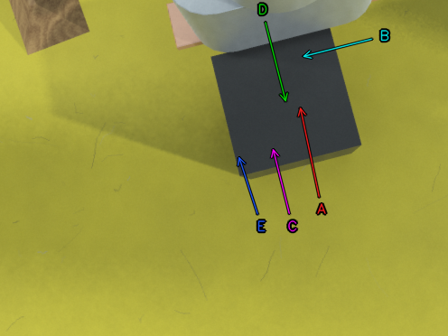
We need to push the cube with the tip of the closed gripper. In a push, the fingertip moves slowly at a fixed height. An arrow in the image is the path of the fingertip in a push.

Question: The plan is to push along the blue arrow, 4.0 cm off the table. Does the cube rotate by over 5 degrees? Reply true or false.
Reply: true
